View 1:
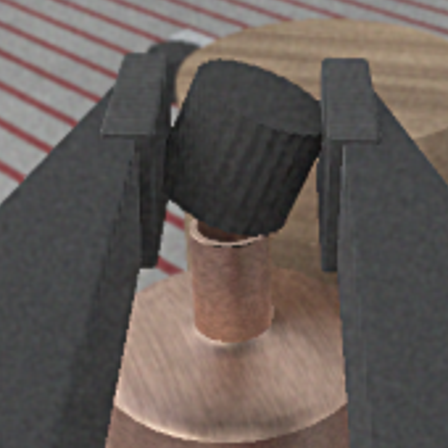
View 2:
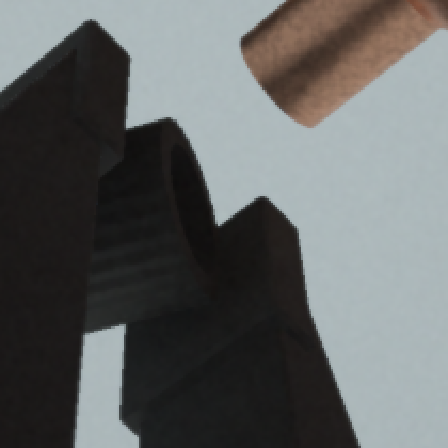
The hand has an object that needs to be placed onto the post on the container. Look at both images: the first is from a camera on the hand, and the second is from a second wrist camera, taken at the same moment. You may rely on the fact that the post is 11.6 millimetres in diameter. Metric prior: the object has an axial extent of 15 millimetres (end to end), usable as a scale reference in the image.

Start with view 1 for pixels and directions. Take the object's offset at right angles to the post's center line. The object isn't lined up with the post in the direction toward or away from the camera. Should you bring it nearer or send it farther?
Farther
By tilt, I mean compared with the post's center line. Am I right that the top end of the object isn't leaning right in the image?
No
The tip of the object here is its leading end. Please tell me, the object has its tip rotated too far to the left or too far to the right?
Too far to the left.
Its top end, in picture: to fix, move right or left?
left
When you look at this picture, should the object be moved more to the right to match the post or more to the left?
right
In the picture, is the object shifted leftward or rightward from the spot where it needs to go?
It's shifted leftward.
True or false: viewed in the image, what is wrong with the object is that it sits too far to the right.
False
